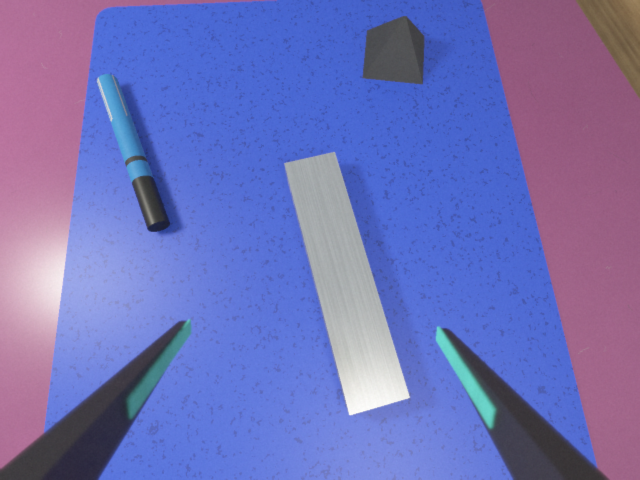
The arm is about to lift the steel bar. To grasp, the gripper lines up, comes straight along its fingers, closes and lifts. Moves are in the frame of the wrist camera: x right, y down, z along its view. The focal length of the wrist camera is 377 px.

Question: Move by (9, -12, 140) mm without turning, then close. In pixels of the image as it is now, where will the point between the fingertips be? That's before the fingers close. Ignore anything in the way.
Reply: (330, 262)

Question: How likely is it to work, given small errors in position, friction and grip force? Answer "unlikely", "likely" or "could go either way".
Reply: unlikely
